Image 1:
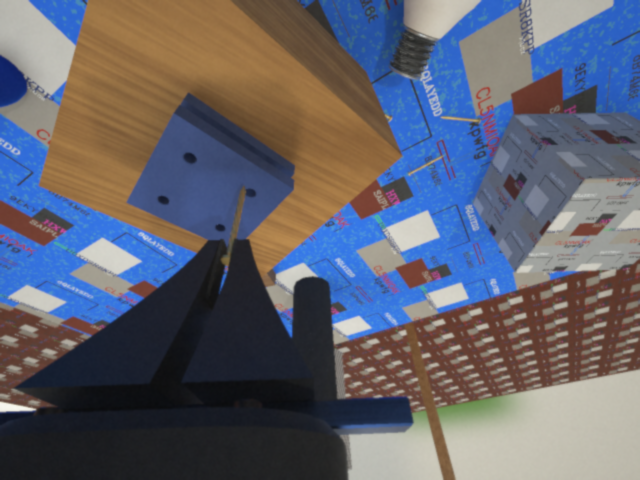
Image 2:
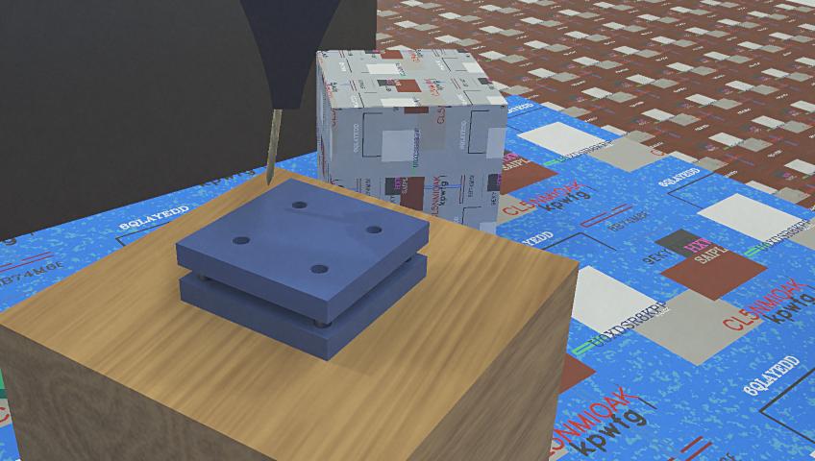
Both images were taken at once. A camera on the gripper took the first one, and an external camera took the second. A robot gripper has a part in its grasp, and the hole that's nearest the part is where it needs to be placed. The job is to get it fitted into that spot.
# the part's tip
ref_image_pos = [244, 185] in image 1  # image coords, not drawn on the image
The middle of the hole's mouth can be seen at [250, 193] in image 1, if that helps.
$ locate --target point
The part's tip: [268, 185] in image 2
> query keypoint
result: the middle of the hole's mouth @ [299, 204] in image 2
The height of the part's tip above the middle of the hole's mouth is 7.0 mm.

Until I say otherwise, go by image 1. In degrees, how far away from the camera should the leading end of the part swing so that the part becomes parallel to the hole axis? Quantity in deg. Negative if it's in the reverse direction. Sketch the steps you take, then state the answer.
If it were straight, the part would be seen about 38° from end-on
It's seen about 46° from end-on
Its tail end leans 46 - 38 = 8° away from the camera, so its leading end points towards the camera
So: 8
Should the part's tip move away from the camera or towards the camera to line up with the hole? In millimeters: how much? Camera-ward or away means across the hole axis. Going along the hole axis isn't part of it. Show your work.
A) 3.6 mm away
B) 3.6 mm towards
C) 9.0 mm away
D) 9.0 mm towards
Image 1: leading end at [244, 185], hole at [250, 193]
Image 2: leading end at [268, 185], hole at [299, 204]
Let g be the gap along the axis, d the offset away from image 1's camera, and s the offset to the right in image 1
s ≈ -3.1 mm
In image 1 it looks -2.6 mm out along the axis: 0.63 g + 0.78 d + 0.01 s = -2.6
In image 2 it looks 6.0 mm out along the axis: 0.89 g - 0.12 d + 0.44 s = 6.0
Solving: g = 7.1 mm, d = -9.0 mm
So: C
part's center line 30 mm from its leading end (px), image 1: [231, 246]
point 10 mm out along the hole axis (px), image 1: [247, 207]
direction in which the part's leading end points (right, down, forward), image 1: [0.00, -0.80, 0.60]
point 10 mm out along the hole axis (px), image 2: [298, 175]
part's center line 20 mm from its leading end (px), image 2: [275, 126]
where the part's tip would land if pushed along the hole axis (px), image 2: [269, 205]
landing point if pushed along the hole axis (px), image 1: [246, 175]
